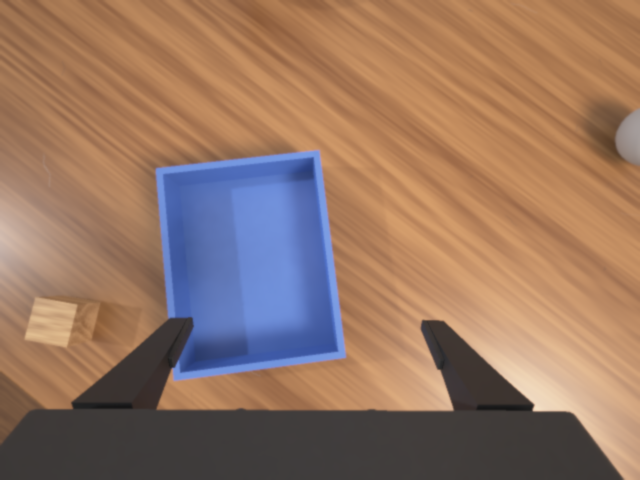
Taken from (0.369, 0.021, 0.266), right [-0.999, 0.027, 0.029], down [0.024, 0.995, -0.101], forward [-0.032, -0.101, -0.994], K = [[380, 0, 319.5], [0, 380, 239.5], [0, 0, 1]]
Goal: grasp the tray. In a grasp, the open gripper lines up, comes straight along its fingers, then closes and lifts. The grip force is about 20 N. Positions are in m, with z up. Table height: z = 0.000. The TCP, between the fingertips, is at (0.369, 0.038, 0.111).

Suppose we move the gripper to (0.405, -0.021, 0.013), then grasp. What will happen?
A finger hits the tray on the way in.

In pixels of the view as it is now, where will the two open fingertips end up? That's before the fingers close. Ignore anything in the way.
(184, 217) and (320, 219)

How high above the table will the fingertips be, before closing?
0.013 m

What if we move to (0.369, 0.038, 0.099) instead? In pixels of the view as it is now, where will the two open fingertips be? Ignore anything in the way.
(202, 318) and (412, 320)

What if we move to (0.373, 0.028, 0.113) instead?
(184, 296) and (412, 299)

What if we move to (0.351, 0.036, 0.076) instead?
(253, 308) and (436, 310)

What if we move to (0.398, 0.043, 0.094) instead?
(140, 330) and (347, 332)
